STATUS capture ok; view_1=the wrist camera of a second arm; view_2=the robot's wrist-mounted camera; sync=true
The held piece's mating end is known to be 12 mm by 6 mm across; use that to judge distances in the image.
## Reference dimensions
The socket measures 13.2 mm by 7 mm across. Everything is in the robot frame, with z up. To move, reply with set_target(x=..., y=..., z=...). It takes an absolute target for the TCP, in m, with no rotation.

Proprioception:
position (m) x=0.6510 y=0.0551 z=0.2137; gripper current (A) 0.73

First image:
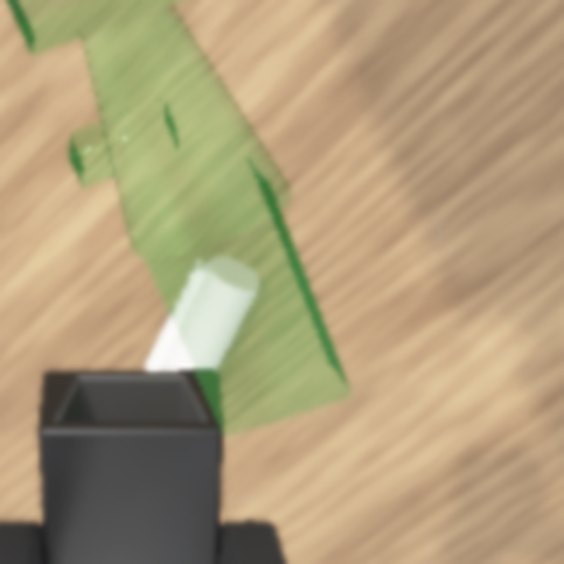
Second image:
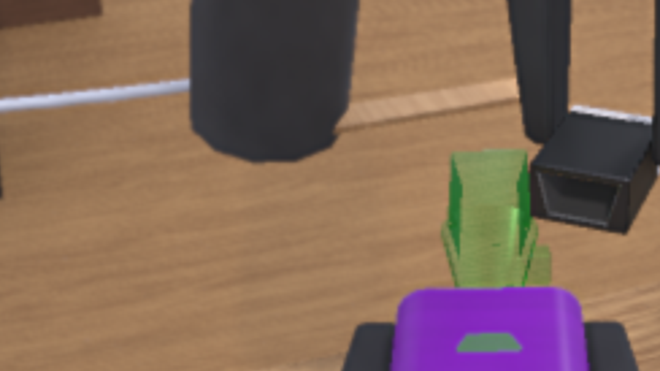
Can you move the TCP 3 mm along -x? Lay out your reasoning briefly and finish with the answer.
Now at x=0.6510 y=0.0551 z=0.2137
Move by x=-0.0030 y=0.0000 z=0.0000
x: 0.6510 - 0.0030 = 0.6480
y: 0.0551 + 0.0000 = 0.0551
z: 0.2137 + 0.0000 = 0.2137
Answer: set_target(x=0.6480, y=0.0551, z=0.2137)
